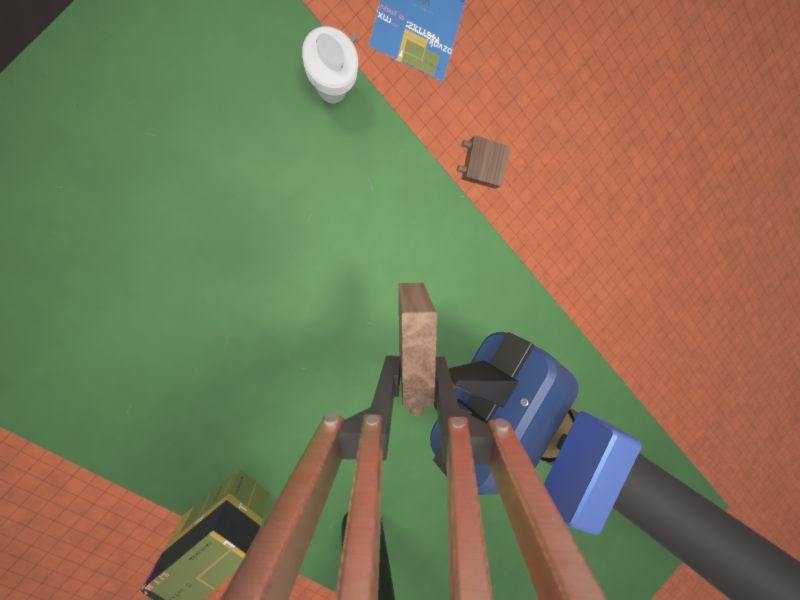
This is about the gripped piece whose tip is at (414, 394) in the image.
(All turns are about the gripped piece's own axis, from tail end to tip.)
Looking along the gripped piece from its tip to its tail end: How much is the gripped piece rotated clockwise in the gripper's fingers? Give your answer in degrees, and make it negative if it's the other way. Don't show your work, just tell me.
+5
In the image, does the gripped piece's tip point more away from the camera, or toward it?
Away
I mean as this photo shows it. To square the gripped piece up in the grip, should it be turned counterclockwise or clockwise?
Clockwise
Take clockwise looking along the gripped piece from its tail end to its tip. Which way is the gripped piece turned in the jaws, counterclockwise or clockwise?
Counterclockwise
